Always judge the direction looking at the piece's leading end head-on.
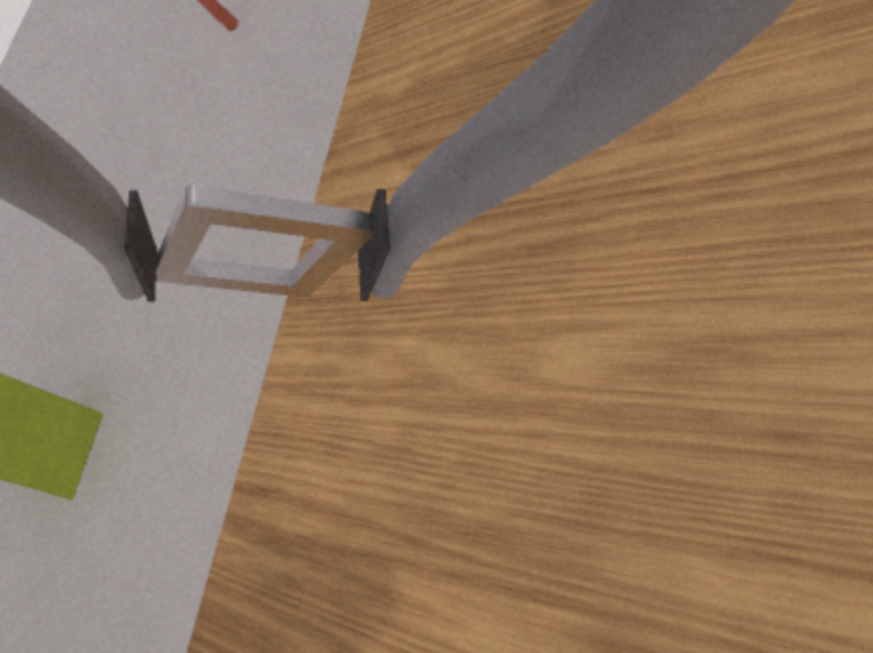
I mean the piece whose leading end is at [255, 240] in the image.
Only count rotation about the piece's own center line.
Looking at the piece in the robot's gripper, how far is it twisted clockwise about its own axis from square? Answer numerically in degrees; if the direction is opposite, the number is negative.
-17
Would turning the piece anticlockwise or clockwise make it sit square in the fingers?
Clockwise
